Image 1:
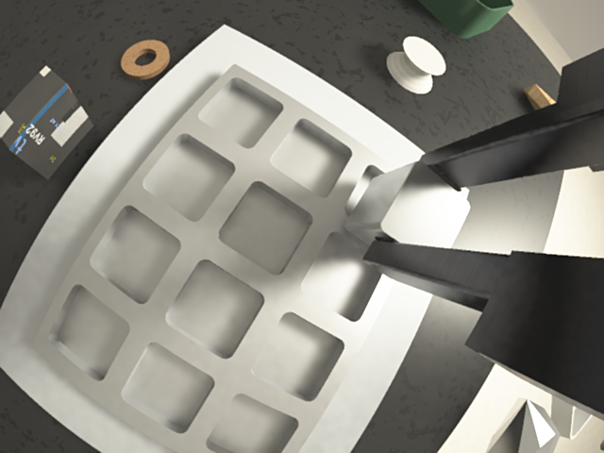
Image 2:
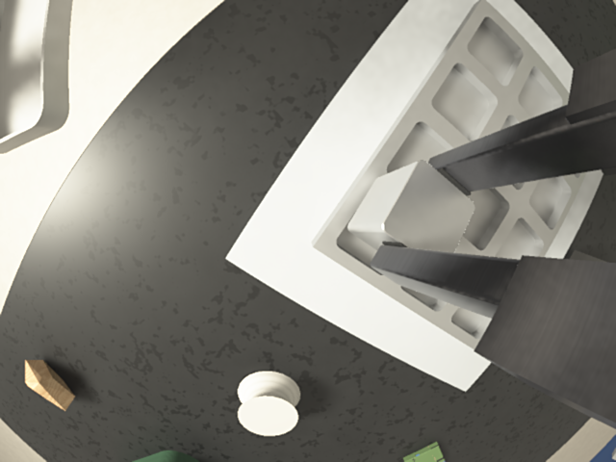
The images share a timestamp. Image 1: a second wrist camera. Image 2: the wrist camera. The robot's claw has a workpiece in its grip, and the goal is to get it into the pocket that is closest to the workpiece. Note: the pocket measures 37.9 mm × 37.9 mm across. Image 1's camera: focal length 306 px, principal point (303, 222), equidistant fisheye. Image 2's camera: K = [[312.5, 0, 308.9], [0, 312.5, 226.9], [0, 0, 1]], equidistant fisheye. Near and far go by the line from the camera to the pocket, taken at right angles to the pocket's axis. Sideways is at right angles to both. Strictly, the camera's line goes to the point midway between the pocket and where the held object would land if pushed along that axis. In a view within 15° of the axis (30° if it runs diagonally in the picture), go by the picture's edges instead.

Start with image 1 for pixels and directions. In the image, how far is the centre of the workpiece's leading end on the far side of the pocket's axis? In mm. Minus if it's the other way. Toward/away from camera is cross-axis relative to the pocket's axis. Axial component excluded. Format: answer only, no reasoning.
-6.5
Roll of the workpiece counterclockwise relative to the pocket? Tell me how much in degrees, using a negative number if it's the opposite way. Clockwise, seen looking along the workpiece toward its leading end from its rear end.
0
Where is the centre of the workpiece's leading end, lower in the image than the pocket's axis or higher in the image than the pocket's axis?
lower
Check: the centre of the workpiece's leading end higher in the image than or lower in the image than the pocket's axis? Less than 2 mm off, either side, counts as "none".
lower
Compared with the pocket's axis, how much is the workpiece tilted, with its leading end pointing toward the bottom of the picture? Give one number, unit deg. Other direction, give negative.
-8
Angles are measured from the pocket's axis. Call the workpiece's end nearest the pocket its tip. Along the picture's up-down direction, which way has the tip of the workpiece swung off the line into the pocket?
Upward
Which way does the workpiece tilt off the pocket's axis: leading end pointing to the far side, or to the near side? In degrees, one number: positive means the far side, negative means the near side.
10
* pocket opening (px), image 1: (382, 204)
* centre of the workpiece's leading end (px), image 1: (383, 217)
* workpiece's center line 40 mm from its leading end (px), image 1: (420, 215)
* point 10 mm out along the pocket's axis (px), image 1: (391, 199)
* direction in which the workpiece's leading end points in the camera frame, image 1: [-0.17, 0.01, 0.99]
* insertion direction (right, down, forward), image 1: [-0.26, 0.21, 0.94]
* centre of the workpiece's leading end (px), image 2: (387, 219)
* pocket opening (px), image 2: (379, 234)
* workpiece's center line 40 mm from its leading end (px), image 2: (424, 216)
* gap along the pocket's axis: 4.5 mm
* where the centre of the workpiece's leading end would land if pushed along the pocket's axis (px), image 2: (385, 218)
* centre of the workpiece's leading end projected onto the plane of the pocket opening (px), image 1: (379, 219)
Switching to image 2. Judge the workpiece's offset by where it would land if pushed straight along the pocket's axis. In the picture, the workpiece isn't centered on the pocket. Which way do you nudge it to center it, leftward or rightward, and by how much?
Leftward, 3.0 mm
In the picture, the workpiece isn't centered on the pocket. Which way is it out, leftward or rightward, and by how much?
Rightward, 3.0 mm
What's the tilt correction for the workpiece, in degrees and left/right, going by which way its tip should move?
6° right
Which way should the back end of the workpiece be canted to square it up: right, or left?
It should be canted left.
